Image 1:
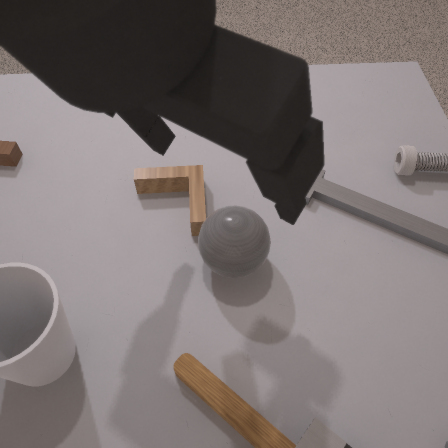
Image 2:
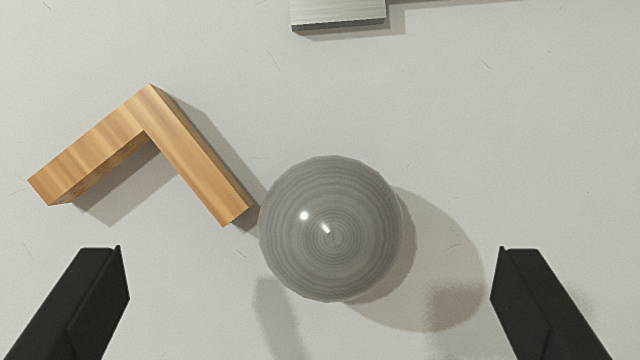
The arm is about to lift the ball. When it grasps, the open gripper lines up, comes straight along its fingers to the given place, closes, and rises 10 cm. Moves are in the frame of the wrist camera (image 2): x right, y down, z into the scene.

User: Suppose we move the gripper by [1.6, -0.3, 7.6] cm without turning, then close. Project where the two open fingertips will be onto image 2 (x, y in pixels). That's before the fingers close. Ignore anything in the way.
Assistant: [229, 232] and [471, 233]

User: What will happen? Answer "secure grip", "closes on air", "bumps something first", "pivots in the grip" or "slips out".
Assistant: secure grip
